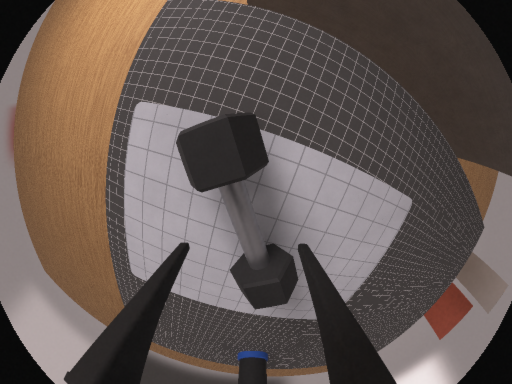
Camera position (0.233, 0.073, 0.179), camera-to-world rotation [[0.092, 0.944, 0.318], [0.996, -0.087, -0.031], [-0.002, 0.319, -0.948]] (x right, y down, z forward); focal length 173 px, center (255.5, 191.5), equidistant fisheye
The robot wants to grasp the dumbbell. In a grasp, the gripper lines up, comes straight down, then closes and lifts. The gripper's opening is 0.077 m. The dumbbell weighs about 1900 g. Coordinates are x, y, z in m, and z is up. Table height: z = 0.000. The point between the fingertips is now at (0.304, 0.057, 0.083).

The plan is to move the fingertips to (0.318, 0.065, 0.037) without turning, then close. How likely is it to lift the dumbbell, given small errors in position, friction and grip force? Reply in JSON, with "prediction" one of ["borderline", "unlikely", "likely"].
{"prediction": "unlikely"}
